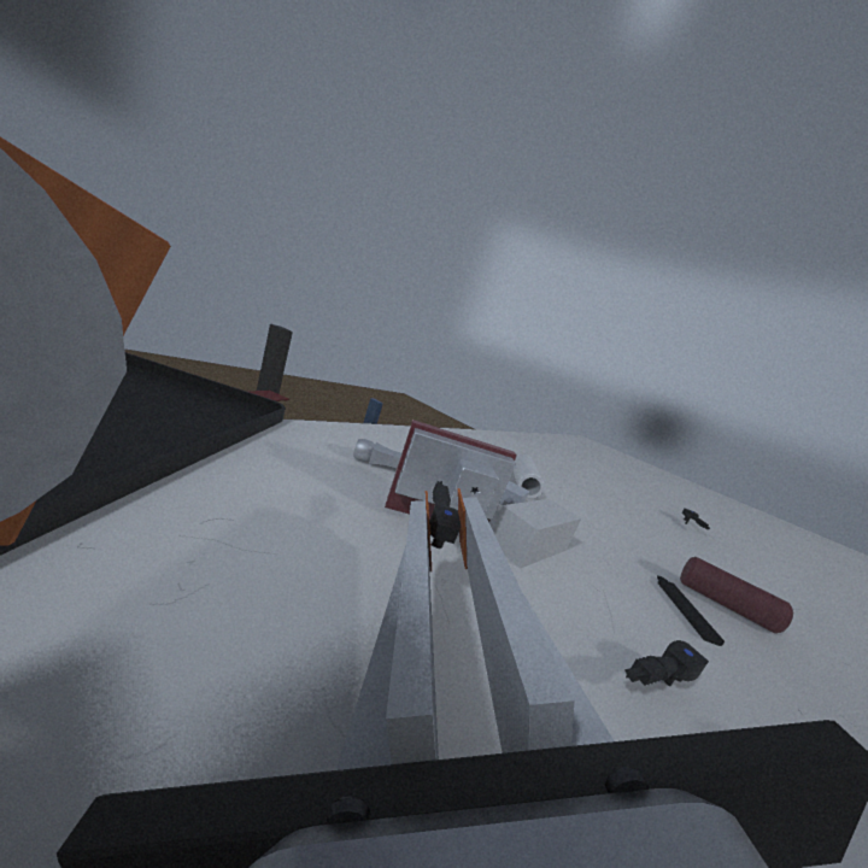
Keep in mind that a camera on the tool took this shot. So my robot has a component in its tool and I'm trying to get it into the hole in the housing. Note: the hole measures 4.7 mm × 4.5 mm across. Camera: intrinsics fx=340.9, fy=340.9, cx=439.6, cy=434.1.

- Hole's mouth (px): [474, 490]
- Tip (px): [439, 483]
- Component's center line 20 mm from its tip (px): [442, 503]
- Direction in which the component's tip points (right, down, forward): [-0.06, -0.27, 0.96]
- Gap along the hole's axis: 2.1 mm
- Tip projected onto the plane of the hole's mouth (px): [439, 481]

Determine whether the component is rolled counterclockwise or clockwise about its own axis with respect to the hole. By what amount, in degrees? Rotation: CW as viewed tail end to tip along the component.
Can't tell exactly from this view: somewhere between 15 degrees clockwise and 25 degrees counterclockwise. I'd look again from closer, or from another side.

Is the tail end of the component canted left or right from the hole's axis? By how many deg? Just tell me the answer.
0 degrees

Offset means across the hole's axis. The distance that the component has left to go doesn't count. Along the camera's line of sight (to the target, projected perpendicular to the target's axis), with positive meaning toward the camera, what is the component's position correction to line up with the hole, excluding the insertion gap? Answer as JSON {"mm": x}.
{"mm": -9.0}
